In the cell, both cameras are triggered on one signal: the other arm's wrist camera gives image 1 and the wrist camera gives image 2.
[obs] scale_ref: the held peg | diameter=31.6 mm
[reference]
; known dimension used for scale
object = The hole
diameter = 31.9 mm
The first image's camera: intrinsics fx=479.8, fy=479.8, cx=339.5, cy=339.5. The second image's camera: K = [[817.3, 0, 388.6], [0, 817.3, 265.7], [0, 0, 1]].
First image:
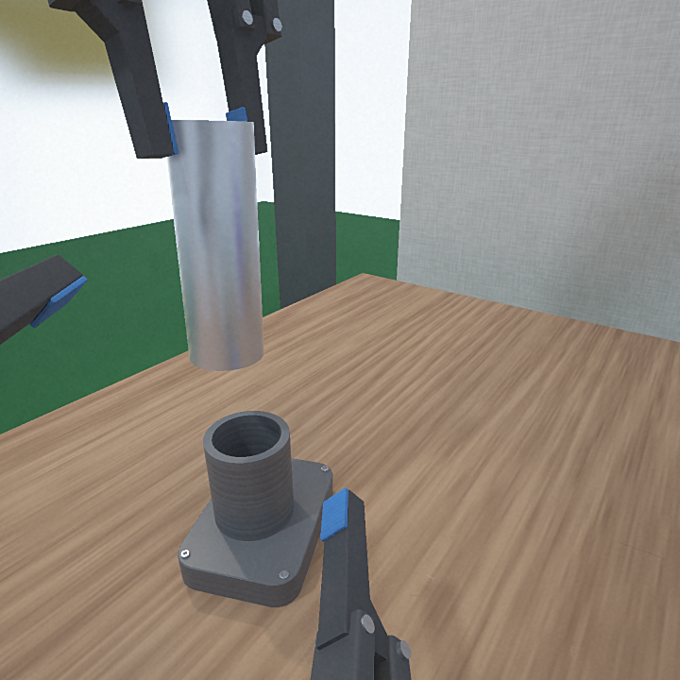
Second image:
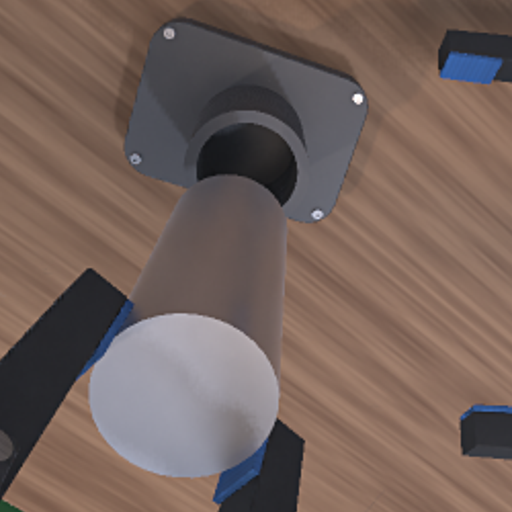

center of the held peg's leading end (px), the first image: (227, 354)
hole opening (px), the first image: (246, 434)
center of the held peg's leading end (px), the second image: (229, 230)
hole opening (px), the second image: (247, 172)
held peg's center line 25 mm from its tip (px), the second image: (221, 261)
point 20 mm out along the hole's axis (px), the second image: (245, 190)
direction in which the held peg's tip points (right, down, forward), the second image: [-0.10, -0.35, 0.93]
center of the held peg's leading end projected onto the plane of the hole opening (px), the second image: (234, 188)
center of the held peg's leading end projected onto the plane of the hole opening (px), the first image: (236, 430)
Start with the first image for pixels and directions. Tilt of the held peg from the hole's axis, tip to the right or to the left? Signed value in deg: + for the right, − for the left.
-2
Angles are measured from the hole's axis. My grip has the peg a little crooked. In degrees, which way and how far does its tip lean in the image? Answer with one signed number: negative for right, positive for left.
2°
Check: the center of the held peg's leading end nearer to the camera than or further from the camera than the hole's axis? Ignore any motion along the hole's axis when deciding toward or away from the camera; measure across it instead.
further
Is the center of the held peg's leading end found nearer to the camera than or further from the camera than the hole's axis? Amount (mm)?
further, 5.0 mm
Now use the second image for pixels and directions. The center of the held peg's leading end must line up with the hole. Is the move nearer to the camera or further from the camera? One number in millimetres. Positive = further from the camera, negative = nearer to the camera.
-5.9
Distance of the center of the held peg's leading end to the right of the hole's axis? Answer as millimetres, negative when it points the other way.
-3.5
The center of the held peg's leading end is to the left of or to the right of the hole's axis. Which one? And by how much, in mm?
left, 3.5 mm
